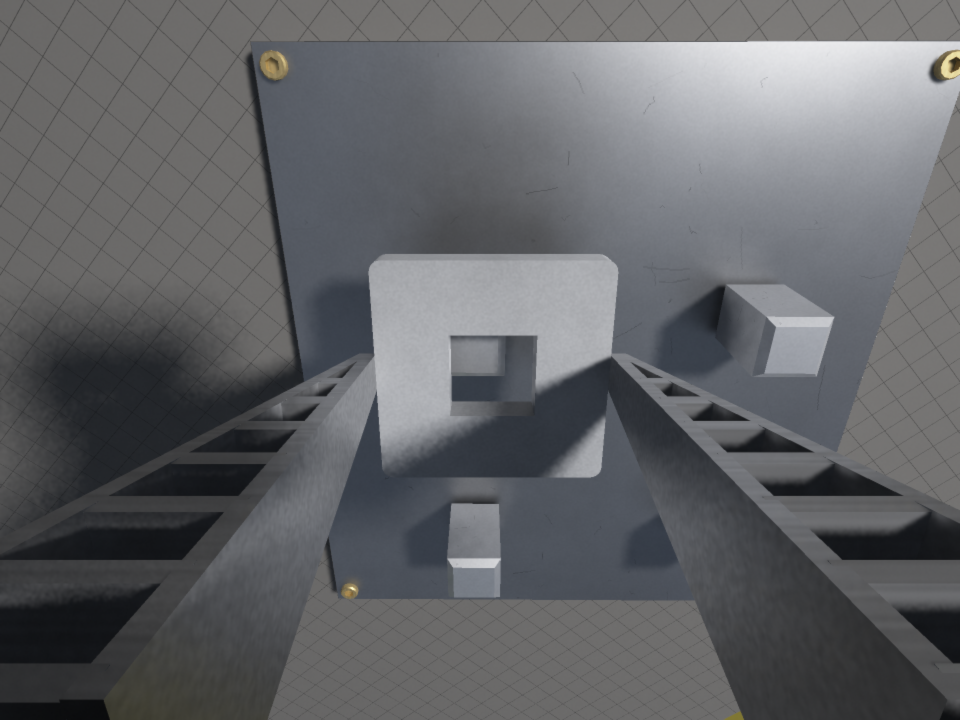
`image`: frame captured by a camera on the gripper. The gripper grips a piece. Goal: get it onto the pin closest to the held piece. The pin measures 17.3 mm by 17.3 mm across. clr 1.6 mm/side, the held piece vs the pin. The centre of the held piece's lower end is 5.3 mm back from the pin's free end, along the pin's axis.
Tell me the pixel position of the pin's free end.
[472, 349]
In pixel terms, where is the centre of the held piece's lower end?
[491, 364]
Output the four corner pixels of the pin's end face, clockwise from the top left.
[445, 326], [498, 326], [497, 372], [447, 372]
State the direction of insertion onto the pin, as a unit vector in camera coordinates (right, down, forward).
[0.01, -0.43, 0.90]
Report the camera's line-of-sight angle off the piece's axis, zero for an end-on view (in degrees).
21°
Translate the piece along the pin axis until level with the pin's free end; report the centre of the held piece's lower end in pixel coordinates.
[491, 355]
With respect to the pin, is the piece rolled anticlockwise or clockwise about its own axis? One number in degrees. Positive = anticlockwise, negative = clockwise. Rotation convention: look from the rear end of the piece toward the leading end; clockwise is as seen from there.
0
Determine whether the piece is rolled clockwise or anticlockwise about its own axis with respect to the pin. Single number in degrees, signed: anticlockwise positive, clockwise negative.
0
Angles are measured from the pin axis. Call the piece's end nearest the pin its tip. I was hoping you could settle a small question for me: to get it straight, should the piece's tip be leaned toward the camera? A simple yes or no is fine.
Yes
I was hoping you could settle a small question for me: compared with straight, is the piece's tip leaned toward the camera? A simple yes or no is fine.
No
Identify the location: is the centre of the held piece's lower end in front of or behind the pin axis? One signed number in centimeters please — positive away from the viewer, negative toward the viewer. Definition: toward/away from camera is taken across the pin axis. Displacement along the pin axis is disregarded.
0.14
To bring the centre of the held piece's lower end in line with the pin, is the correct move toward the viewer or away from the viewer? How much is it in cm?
Toward, 0.14 cm
